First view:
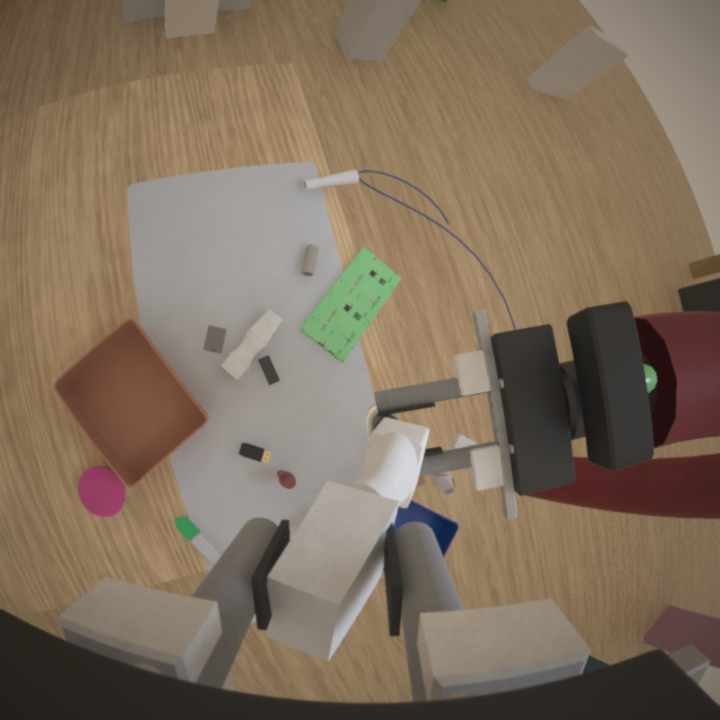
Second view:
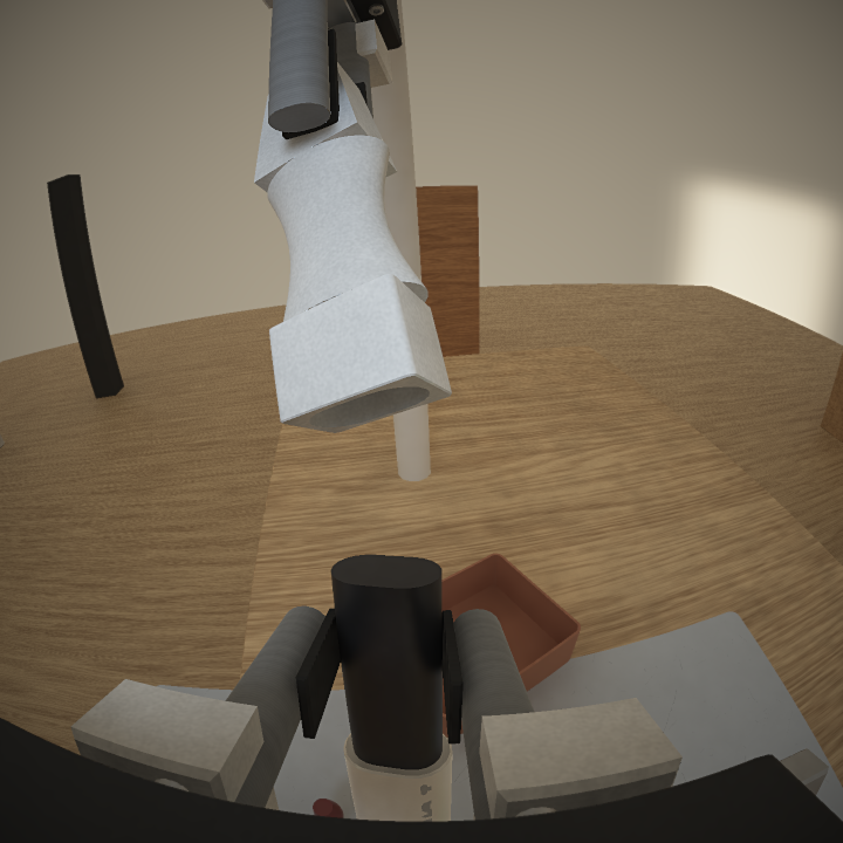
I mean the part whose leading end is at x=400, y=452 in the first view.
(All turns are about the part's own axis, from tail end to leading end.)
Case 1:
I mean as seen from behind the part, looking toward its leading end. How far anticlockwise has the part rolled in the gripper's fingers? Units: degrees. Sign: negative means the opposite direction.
-8.5
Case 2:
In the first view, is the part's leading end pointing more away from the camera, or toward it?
away
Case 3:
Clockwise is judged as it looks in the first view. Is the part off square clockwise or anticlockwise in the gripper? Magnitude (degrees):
clockwise, 8.5°
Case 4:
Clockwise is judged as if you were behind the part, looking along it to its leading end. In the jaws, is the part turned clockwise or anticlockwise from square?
clockwise
